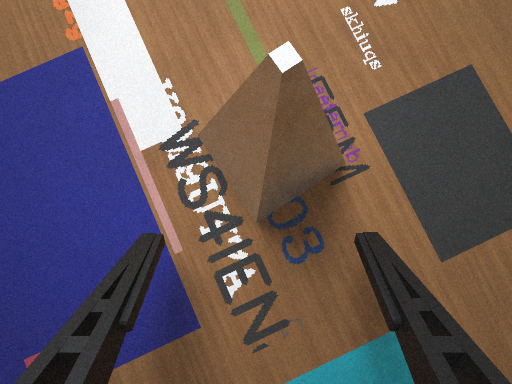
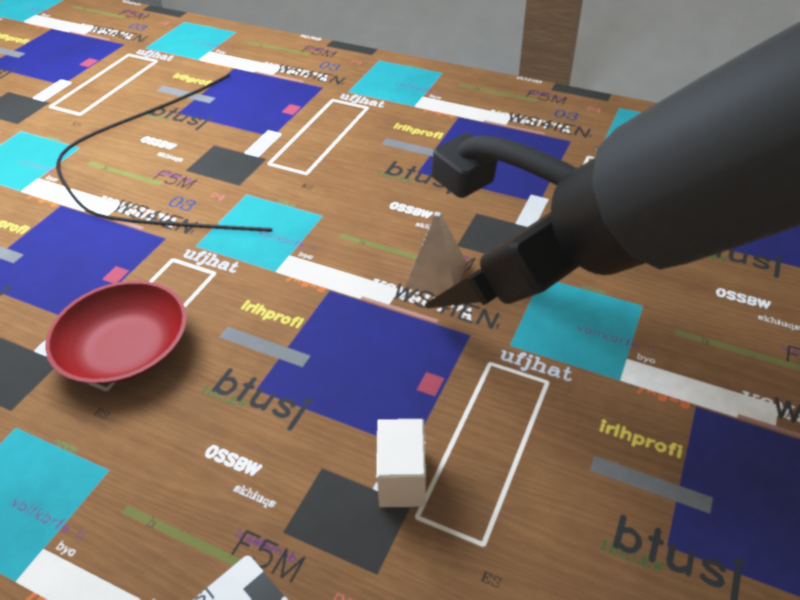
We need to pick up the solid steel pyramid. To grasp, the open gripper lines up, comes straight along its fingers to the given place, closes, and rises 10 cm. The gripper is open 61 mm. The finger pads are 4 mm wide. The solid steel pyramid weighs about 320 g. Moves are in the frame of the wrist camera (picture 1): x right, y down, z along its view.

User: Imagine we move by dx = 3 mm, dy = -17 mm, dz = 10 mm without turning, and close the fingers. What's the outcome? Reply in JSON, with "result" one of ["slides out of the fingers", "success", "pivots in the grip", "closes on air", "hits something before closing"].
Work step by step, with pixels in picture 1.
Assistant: Open fingertips: (183, 184) and (355, 183)
Their height above the table: 9 mm
Way in: clear.
The fingers overlap it by 12 mm from their tips.
They meet a corner or a slope.
That's too steep for friction to hold.
Answer: {"result": "slides out of the fingers"}

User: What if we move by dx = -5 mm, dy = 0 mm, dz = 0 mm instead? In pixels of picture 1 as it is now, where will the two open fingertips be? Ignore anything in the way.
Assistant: (149, 237) and (338, 236)

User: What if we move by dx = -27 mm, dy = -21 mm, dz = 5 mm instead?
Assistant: (89, 175) and (268, 173)

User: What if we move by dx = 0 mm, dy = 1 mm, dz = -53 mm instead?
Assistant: (42, 306) and (489, 304)
